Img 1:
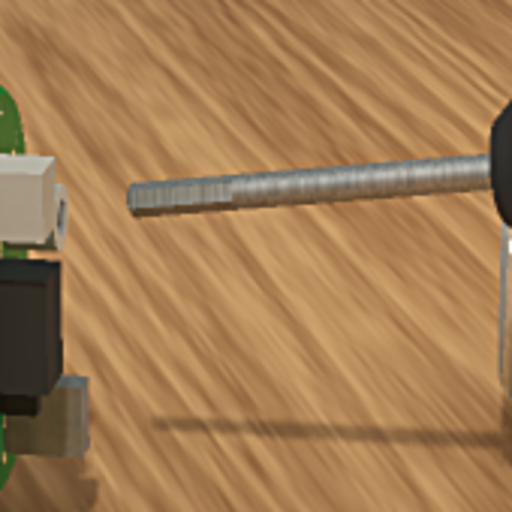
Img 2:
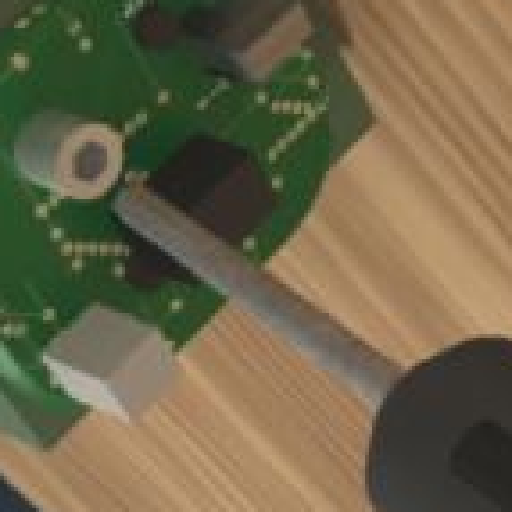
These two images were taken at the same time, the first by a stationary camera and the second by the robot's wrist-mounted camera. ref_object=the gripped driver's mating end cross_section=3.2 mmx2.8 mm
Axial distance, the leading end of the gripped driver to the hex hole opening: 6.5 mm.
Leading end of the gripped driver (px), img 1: x=131, y=200
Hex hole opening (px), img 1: x=61, y=218
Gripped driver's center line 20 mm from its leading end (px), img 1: x=344, y=183
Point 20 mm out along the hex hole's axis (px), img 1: x=279, y=229
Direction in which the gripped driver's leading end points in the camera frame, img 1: [-0.91, 0.08, 0.41]
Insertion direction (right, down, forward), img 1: [-0.96, -0.04, 0.27]
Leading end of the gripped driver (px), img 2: x=129, y=200
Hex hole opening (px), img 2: x=90, y=161
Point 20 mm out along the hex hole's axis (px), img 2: x=273, y=229
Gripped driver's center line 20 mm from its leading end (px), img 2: x=296, y=319
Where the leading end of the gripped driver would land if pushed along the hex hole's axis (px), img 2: x=71, y=178
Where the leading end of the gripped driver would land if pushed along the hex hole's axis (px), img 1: x=61, y=197
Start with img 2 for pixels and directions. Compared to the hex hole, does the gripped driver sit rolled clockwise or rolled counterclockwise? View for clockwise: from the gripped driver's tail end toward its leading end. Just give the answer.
Clockwise
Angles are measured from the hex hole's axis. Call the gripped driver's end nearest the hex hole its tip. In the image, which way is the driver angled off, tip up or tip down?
Tip up
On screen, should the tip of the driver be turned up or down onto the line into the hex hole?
down
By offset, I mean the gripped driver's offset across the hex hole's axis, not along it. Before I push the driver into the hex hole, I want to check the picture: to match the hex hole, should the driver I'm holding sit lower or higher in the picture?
higher
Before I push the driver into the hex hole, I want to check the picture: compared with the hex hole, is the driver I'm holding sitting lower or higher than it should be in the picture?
lower
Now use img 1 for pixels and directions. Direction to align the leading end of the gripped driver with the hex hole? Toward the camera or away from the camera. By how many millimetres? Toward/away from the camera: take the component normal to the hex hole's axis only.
0.6 mm away
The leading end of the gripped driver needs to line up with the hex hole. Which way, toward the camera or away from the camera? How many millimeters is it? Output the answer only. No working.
0.6 mm away
